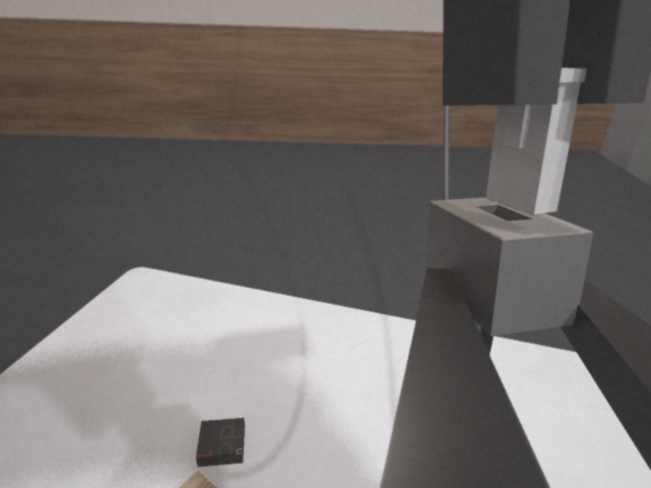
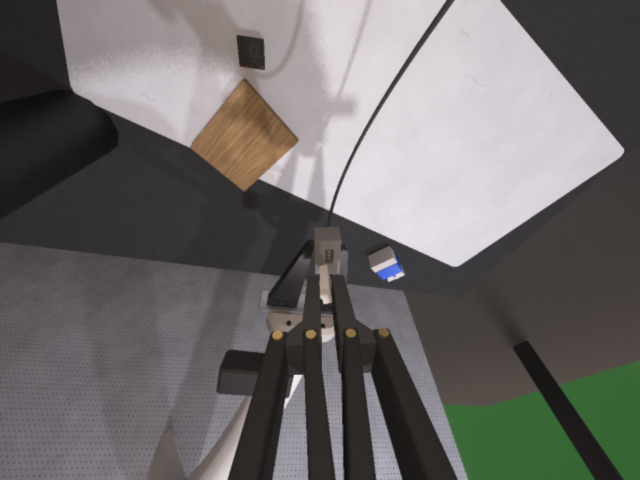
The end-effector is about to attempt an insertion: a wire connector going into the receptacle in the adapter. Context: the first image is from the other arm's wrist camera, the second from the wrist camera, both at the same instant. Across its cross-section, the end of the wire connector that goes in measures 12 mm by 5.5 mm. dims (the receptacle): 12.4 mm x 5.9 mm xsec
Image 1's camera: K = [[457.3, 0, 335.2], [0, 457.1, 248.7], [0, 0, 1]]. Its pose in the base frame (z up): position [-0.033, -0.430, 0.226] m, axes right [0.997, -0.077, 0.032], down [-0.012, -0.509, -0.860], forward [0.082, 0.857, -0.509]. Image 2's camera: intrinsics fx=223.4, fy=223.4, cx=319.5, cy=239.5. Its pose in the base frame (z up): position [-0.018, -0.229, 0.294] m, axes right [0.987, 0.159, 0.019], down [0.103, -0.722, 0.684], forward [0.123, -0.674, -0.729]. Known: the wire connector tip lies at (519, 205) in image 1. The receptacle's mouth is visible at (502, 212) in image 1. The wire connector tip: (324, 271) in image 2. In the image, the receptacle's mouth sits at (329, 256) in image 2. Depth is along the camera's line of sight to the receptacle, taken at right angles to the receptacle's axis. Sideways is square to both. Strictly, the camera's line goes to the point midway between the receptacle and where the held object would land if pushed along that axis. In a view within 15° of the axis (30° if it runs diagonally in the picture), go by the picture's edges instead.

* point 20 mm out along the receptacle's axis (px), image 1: (514, 114)
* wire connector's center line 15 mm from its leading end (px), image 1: (532, 123)
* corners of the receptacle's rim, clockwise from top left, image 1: (475, 206), (498, 204), (533, 219), (507, 221)
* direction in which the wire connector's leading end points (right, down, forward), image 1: [0.00, 0.93, 0.37]
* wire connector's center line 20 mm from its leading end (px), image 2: (326, 291)
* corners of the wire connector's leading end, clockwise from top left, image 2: (319, 265), (326, 264), (329, 276), (322, 277)
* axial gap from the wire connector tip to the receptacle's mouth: 0.0041 m
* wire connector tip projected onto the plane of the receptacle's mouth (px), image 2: (324, 267)
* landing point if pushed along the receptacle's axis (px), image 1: (516, 226)
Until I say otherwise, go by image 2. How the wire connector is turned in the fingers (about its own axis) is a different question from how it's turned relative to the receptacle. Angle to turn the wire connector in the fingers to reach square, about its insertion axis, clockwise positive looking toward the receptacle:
+11°
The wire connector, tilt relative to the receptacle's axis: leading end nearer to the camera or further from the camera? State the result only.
nearer
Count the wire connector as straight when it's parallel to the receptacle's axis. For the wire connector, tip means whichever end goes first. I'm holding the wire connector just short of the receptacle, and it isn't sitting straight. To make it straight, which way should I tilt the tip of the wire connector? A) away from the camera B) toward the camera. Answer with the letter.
A
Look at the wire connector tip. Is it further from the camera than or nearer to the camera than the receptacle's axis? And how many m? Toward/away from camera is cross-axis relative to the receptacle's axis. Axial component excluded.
further, 0.0097 m
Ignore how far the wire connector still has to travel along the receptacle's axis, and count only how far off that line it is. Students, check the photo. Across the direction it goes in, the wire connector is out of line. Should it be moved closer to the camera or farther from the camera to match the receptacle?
Closer
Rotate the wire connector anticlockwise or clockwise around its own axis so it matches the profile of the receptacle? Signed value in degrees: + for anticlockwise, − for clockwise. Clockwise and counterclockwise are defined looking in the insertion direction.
-11
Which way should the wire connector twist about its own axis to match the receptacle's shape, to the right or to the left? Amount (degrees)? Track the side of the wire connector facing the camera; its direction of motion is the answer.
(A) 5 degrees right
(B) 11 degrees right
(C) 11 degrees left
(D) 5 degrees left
B
